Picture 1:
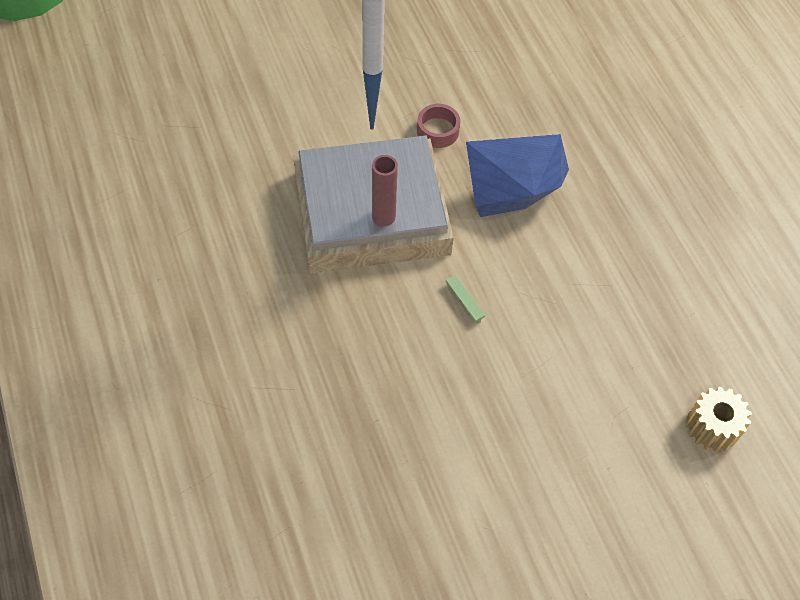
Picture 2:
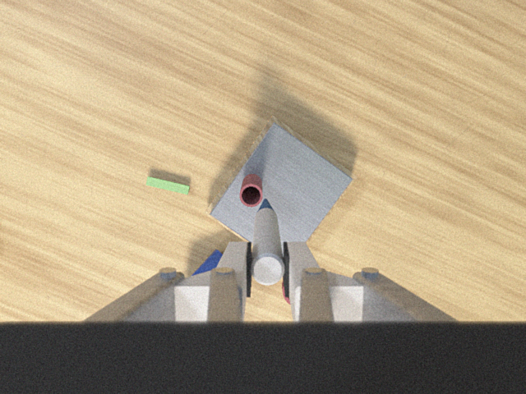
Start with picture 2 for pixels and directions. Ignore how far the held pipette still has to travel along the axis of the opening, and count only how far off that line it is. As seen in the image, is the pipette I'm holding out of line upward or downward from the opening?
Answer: upward
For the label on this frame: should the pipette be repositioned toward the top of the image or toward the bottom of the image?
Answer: Bottom
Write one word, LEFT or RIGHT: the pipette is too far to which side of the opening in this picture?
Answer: RIGHT
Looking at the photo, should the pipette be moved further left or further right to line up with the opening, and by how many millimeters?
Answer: Further left, 9.3 mm
